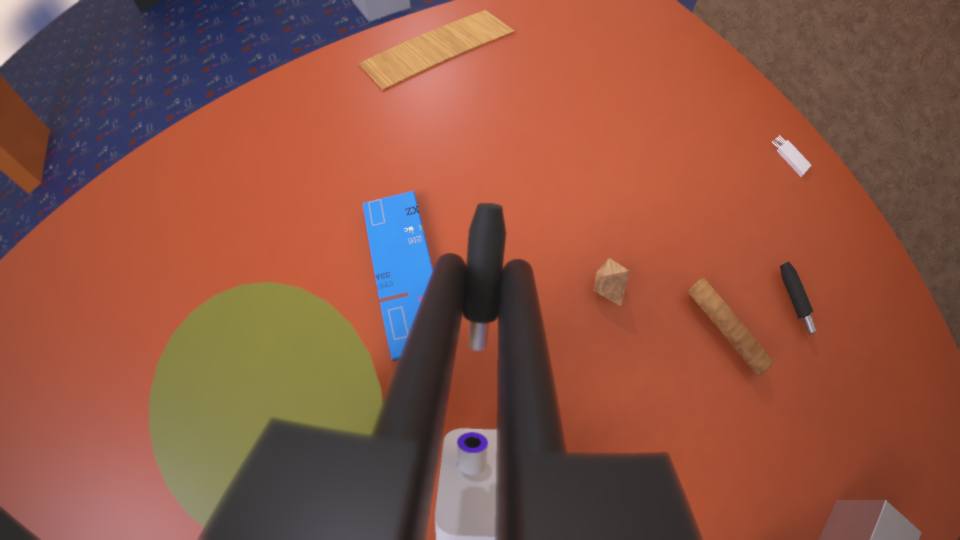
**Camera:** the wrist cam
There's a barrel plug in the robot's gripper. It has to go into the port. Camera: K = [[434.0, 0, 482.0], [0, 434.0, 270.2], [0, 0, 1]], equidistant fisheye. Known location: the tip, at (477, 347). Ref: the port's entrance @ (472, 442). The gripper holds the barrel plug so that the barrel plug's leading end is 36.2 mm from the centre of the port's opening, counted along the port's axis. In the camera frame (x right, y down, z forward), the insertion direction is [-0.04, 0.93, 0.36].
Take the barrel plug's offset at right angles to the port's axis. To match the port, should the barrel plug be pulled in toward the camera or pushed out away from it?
Pulled in
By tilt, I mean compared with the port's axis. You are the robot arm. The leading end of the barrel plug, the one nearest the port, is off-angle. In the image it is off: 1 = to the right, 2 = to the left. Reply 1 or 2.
2
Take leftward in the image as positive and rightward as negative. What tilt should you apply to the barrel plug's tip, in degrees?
-2°
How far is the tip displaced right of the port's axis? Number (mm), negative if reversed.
0.3
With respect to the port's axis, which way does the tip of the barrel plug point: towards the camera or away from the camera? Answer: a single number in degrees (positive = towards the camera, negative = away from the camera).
0
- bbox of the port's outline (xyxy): [464, 436, 481, 448]
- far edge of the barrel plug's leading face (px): (477, 344)
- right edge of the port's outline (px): (481, 442)
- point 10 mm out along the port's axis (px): (473, 420)
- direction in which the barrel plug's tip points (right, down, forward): [-0.08, 0.93, 0.36]
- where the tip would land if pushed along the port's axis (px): (473, 436)
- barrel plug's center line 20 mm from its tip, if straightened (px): (480, 286)
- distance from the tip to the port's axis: 2.8 mm
